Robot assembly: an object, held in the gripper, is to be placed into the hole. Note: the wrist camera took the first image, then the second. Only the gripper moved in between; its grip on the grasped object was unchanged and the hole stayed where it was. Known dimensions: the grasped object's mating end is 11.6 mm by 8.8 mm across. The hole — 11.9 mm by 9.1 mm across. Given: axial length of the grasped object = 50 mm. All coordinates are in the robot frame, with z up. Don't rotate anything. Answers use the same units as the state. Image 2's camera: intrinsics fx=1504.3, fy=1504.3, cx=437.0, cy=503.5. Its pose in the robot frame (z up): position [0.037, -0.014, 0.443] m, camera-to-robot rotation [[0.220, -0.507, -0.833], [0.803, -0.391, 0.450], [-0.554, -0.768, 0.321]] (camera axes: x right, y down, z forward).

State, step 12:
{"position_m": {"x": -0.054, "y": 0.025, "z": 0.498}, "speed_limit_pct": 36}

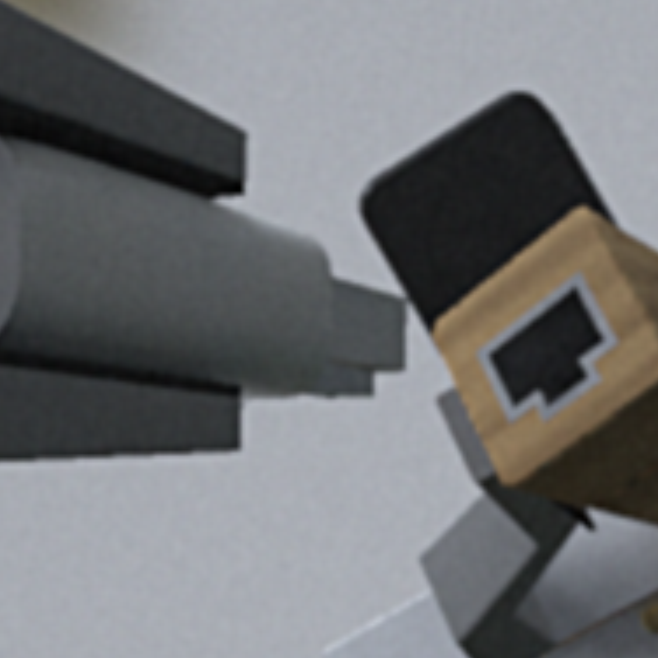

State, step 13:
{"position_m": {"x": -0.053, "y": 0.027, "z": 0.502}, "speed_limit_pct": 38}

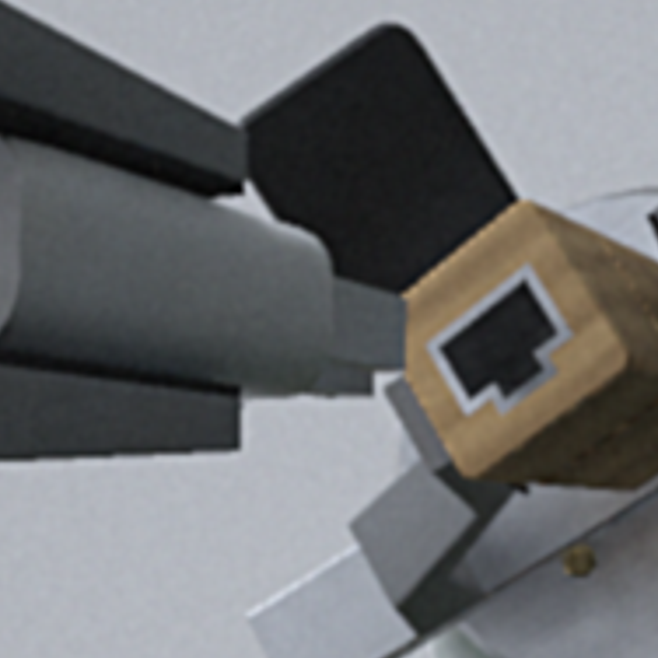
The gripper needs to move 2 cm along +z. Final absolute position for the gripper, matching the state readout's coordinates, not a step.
{"x": -0.053, "y": 0.027, "z": 0.522}
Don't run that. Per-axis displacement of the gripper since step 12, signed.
{"x": 0.001, "y": 0.002, "z": 0.004}
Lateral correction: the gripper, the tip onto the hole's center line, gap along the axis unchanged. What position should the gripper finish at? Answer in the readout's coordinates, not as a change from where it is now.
{"x": -0.049, "y": 0.030, "z": 0.501}
